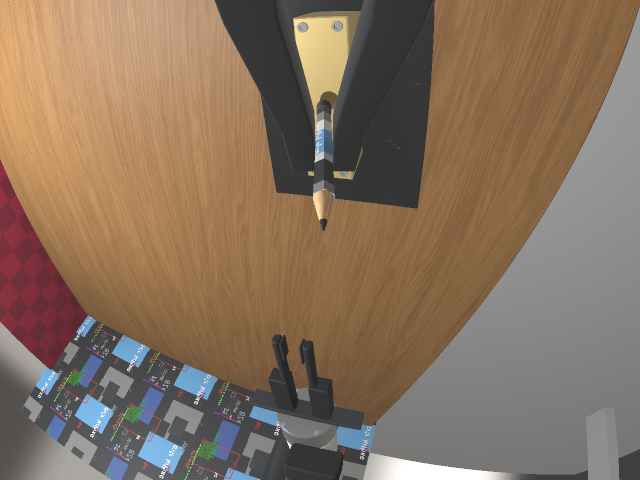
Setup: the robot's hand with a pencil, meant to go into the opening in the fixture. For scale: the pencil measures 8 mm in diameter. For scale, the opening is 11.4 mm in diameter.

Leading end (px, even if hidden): (323, 106)
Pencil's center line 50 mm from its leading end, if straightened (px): (293, 146)
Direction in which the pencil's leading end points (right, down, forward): [0.01, -0.67, 0.74]
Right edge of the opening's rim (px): (339, 101)
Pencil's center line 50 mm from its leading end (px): (323, 146)
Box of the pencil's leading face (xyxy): [318, 101, 329, 111]
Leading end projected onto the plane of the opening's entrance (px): (329, 99)
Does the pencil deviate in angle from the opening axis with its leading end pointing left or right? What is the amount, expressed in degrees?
Left, 15°
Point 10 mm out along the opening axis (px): (325, 106)
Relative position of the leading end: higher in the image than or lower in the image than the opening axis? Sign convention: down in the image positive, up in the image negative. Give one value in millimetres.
-0.7
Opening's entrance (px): (329, 100)
